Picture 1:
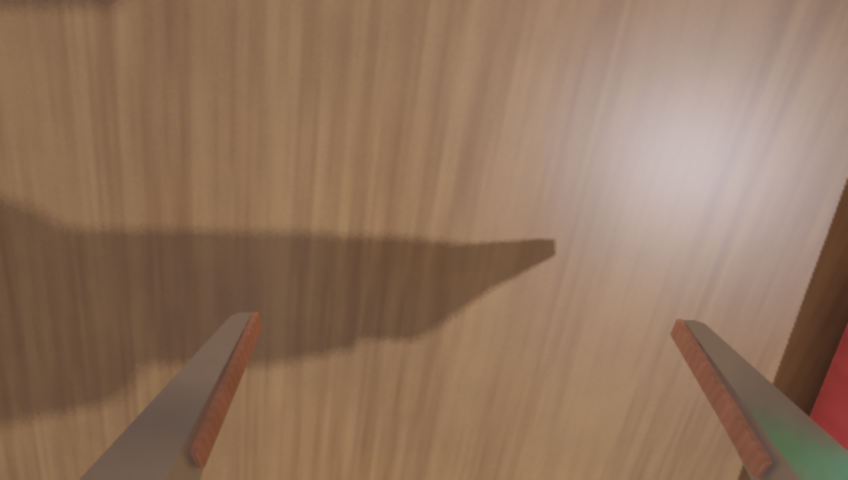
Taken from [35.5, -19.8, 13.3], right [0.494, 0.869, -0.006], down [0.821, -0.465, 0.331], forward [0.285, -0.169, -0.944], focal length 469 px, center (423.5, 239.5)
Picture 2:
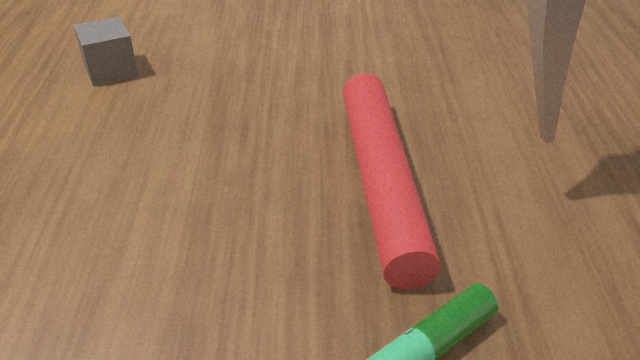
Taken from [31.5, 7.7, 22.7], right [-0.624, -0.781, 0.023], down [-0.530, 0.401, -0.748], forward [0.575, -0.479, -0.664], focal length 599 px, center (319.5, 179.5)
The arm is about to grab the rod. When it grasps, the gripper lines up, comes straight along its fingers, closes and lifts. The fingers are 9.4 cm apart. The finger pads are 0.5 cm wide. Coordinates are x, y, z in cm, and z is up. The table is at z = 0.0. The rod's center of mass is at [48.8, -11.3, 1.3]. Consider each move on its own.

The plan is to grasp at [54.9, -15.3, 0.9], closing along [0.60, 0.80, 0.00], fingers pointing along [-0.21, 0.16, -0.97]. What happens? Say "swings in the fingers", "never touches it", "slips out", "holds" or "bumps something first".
holds

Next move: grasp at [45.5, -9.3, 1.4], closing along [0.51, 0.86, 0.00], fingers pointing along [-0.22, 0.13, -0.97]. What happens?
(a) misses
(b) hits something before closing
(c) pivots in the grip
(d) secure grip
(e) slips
d

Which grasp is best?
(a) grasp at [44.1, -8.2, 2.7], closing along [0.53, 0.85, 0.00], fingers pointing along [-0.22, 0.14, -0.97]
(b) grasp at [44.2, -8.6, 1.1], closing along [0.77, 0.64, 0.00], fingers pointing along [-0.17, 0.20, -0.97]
(b)

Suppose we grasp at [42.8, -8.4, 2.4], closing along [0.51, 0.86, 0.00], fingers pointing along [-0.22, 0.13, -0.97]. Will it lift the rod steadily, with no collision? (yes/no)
no

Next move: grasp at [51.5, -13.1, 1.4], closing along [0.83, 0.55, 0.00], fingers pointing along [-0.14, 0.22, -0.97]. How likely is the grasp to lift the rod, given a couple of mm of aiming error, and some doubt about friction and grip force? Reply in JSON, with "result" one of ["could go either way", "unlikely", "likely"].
{"result": "could go either way"}

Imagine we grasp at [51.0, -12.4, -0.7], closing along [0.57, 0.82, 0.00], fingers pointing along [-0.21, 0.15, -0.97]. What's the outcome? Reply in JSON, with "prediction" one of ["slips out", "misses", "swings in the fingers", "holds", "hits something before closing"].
{"prediction": "hits something before closing"}

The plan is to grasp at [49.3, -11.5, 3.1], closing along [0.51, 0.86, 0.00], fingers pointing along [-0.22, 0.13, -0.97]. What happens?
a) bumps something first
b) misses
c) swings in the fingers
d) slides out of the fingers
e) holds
b

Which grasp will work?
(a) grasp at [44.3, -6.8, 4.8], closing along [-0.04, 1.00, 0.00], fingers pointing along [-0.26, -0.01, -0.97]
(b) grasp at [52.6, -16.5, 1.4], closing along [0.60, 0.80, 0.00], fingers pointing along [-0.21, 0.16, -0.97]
(b)
